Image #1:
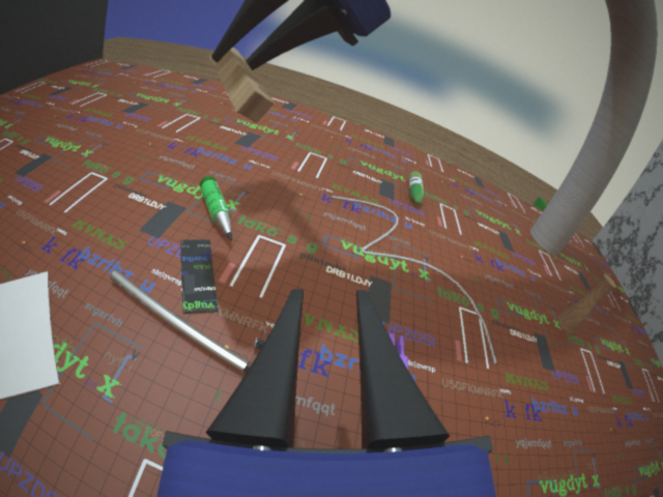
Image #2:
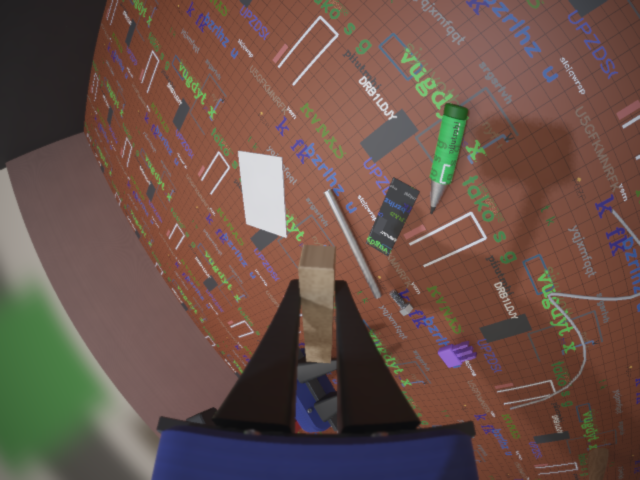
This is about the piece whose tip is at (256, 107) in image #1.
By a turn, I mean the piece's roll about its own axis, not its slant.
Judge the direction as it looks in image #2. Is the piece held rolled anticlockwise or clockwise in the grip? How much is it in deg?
5 degrees clockwise
